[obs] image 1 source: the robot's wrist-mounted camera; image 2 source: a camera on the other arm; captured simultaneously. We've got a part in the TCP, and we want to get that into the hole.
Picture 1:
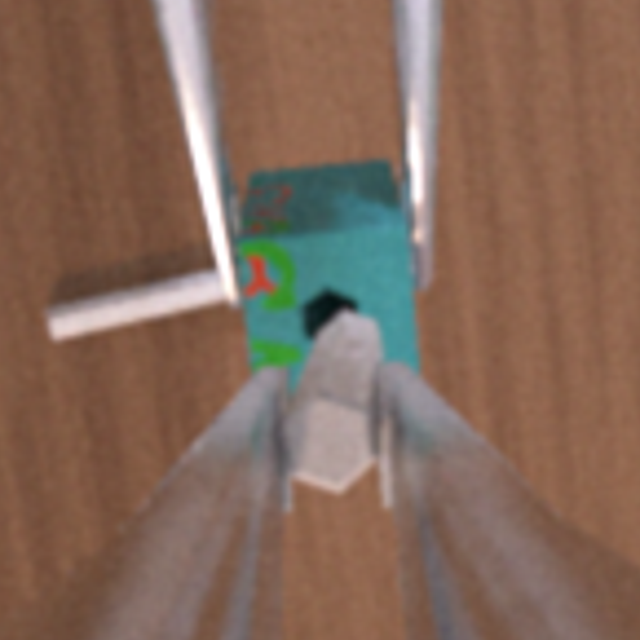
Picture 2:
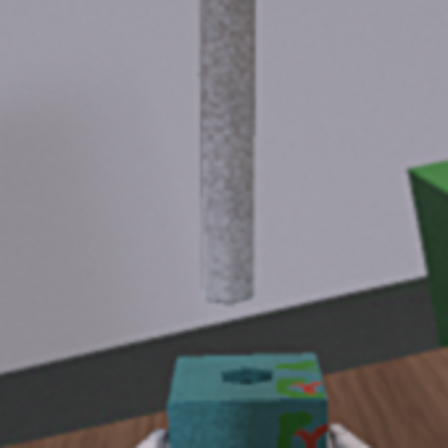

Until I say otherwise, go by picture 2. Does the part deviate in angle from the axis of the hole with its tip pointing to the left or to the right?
Left

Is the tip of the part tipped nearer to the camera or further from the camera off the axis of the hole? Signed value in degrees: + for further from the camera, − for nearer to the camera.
10

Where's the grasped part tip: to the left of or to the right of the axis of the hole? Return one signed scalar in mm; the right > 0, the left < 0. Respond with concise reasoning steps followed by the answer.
Tip at (227, 295), hole at (246, 375)
Gap along the axis ≈ 12.0 mm
Pushed straight in, it lands at (230, 376)
Its miss has a component of 16.7 px to the left
Scale that way ≈ 6.89 px/mm
Offset = 16.7 / 6.89 = 2.4 mm
Answer: -2.4
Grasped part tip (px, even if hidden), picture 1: (351, 343)
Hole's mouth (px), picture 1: (330, 319)
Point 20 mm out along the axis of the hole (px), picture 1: (332, 362)
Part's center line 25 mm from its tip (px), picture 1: (346, 365)
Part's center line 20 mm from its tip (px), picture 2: (227, 159)
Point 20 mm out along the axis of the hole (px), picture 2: (243, 239)
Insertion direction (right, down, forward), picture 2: [0.03, 0.96, 0.28]
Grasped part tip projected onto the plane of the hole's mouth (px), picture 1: (349, 317)
